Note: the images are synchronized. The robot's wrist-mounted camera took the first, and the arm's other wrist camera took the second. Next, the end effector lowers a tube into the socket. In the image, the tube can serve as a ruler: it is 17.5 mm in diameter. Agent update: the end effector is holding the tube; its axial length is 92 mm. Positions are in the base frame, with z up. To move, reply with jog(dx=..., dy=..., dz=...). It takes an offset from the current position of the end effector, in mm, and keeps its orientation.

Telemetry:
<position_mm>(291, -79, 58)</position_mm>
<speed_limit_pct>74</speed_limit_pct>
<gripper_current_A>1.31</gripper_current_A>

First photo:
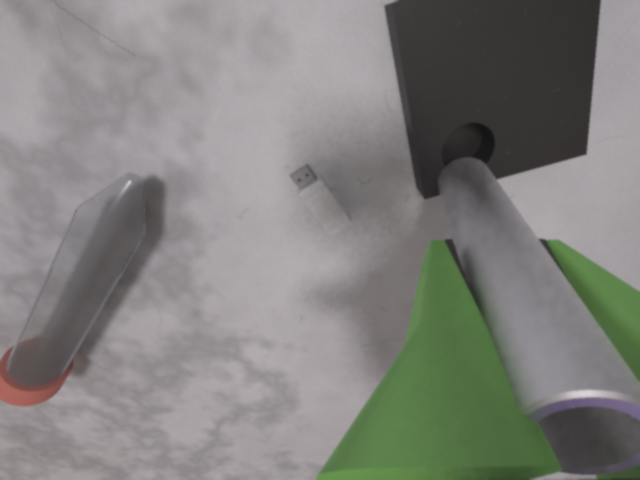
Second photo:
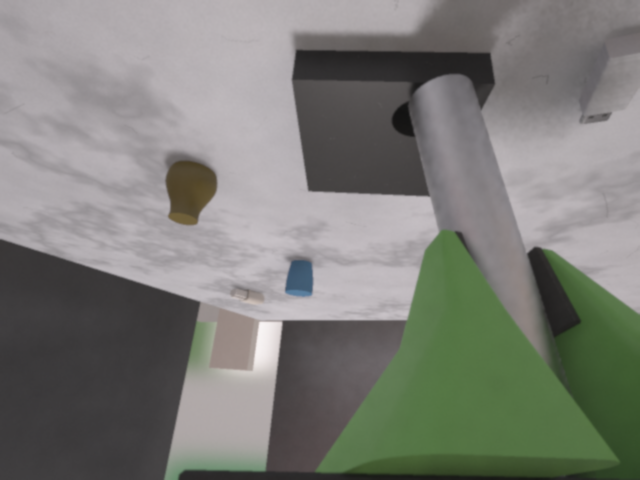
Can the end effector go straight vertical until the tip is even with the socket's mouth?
jog(dx=0, dy=0, dz=-2)

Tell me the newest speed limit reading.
74%

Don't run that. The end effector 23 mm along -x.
jog(dx=-23, dy=0, dz=0)
